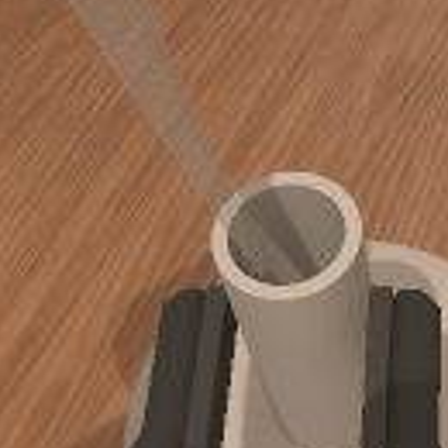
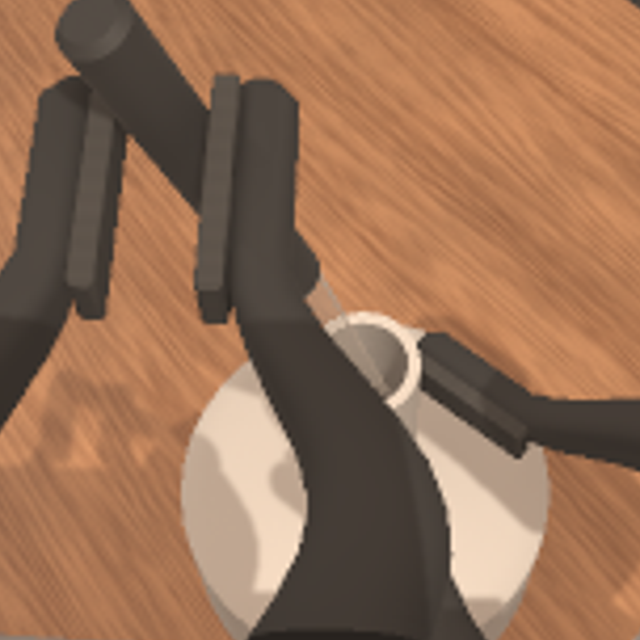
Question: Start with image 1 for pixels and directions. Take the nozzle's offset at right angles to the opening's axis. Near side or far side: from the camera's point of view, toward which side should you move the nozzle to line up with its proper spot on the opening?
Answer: Far side

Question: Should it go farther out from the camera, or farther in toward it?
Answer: Farther out from the camera, 4 mm.

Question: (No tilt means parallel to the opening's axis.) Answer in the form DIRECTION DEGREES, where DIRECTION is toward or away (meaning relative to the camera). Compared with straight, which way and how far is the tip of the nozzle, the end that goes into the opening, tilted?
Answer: toward 13

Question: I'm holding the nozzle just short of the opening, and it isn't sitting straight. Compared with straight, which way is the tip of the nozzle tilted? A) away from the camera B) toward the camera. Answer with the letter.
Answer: B

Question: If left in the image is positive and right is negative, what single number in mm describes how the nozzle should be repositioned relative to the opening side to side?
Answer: -3 mm

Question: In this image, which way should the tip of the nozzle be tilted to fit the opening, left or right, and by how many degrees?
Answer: Left, 10 degrees

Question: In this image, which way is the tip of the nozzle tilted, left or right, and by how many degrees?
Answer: Right, 10 degrees
